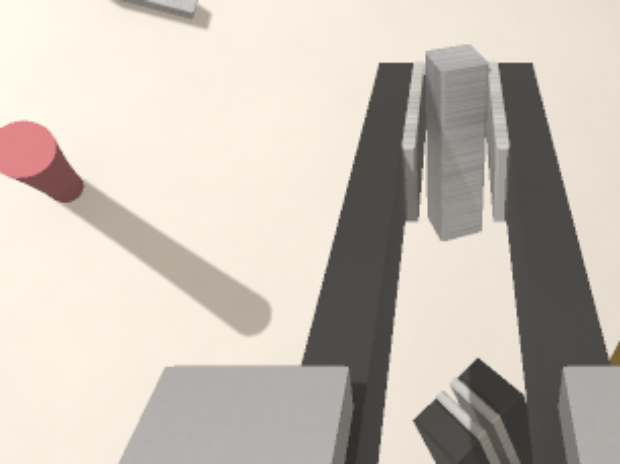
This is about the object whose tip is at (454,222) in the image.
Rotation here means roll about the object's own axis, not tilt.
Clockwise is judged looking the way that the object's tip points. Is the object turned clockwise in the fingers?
no
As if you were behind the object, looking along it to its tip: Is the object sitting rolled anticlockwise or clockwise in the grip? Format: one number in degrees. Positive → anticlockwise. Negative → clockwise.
22
